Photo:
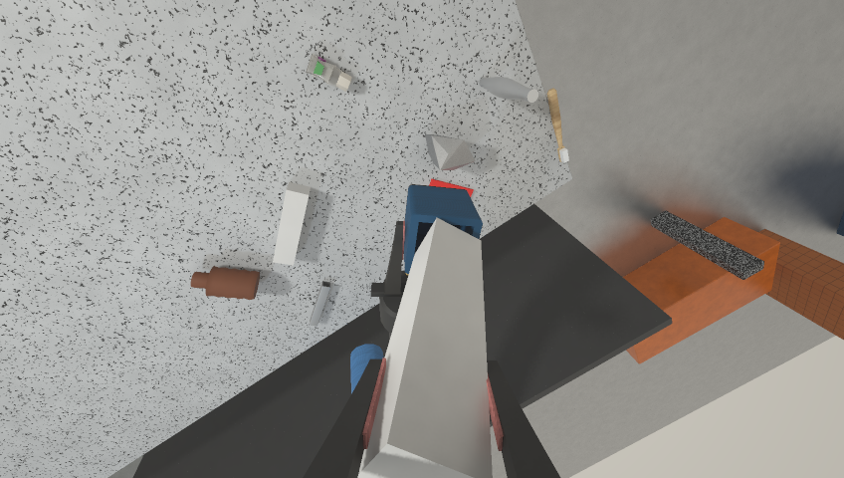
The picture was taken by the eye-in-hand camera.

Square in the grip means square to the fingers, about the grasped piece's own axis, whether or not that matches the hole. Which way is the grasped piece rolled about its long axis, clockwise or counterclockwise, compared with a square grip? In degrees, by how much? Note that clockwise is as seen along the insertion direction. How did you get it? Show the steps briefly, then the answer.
Across its tip, its midline runs from (425, 236) to (468, 258)
Square in the fingers, that would run from (422, 246) to (471, 249)
So it's rolled about 27° clockwise
So: 27° clockwise
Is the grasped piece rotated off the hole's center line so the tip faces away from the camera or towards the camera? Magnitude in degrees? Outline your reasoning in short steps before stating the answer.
Tip at (446, 247)
50 mm back along its center line: (439, 303)
If it were straight, that would be at (461, 306)
The difference has a component of 5.7 px towards the camera
At about 1.56 px/mm, that's 5.7 / 1.56 = 3.7 mm
Its tail end leans asin(3.7 / 50) = 4° that way, so its tip points away from the camera
So: 4° away
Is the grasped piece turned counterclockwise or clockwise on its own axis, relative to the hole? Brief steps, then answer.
Across its tip, its midline runs from (425, 236) to (468, 258)
Matched to the hole, that would run from (422, 243) to (471, 252)
So it's rolled about 19° clockwise
So: clockwise
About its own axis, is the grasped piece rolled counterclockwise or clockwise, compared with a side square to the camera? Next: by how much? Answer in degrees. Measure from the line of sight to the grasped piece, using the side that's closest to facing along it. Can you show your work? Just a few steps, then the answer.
Across its tip, its midline runs from (425, 236) to (468, 258)
Square to the camera, that would run from (422, 244) to (471, 250)
So it's rolled about 22° clockwise
So: 22° clockwise
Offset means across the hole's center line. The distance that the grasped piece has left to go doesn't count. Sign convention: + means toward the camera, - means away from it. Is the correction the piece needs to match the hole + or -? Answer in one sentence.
The correction is -.
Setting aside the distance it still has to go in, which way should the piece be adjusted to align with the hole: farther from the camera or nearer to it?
Farther
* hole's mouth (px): (442, 248)
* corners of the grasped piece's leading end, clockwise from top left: (436, 217), (481, 240), (456, 274), (414, 254)
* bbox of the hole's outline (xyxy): [412, 222, 474, 271]
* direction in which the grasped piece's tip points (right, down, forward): [0.11, -0.50, 0.86]
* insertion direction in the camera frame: [-0.09, -0.53, 0.85]
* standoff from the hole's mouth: 4.1 mm
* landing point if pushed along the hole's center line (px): (446, 244)
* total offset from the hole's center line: 3.6 mm
